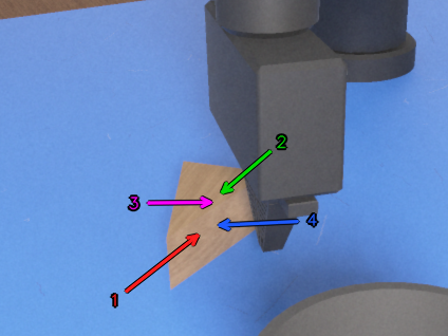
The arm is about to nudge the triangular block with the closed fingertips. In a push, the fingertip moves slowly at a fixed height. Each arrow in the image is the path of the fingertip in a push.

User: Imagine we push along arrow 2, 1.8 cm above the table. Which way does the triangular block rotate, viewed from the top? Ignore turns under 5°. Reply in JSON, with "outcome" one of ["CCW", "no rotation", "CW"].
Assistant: {"outcome": "no rotation"}
